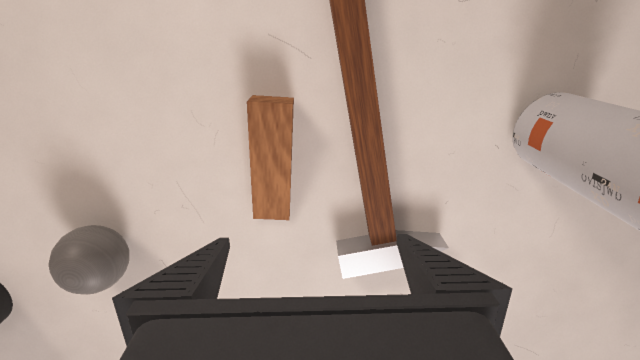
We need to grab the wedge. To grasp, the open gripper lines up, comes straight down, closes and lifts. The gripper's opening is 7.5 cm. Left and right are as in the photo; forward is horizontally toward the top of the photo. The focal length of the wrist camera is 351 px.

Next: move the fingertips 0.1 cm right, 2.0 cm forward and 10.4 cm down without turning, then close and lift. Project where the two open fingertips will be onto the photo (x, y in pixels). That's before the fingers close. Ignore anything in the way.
[259, 134] and [366, 133]

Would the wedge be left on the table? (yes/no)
yes
